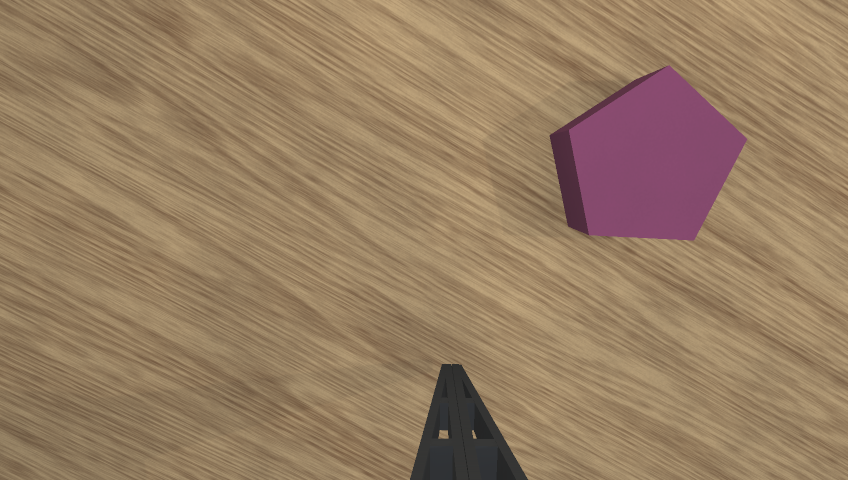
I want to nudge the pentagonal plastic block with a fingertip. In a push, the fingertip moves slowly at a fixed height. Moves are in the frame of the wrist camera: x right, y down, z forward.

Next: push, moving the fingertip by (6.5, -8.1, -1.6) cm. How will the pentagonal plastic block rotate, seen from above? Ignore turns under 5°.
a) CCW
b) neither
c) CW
b
